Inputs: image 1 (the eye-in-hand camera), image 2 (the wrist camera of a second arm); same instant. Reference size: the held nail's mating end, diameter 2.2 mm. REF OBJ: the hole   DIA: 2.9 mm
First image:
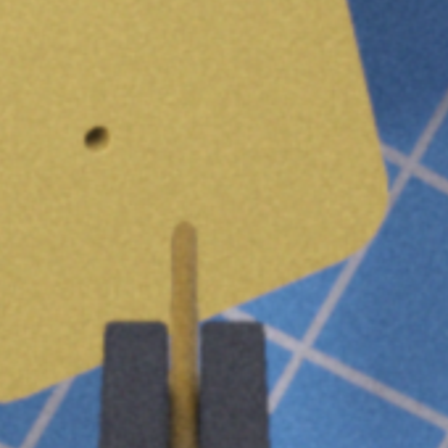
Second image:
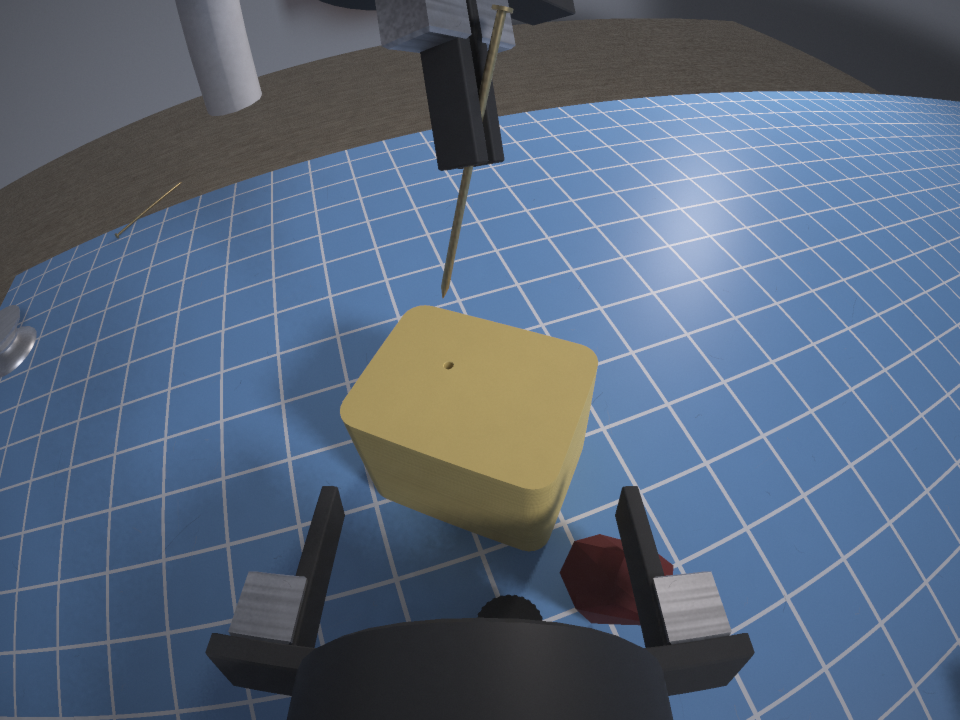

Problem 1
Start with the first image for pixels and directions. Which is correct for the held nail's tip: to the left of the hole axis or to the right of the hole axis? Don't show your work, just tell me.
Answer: left
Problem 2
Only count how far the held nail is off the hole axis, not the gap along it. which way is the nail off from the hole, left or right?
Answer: left
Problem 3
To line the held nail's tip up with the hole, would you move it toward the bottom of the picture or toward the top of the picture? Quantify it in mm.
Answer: 1.0 mm down
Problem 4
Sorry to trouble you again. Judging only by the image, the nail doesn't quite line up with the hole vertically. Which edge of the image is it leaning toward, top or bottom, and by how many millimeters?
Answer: Top, 1.0 mm
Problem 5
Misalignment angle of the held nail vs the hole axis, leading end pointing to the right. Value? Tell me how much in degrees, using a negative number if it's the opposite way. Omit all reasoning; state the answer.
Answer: 22
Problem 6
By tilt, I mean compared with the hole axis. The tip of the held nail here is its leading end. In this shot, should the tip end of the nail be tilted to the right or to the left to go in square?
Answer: It should be tilted to the left.
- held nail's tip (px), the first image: (184, 221)
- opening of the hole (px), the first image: (98, 140)
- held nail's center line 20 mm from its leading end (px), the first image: (184, 301)
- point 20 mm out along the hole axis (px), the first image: (166, 202)
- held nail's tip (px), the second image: (442, 298)
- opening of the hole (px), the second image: (448, 365)
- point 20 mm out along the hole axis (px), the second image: (440, 319)
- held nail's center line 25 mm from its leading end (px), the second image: (459, 211)
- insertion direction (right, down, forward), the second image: [0.06, 0.65, 0.76]
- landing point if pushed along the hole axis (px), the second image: (453, 364)
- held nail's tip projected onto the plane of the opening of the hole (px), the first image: (88, 132)
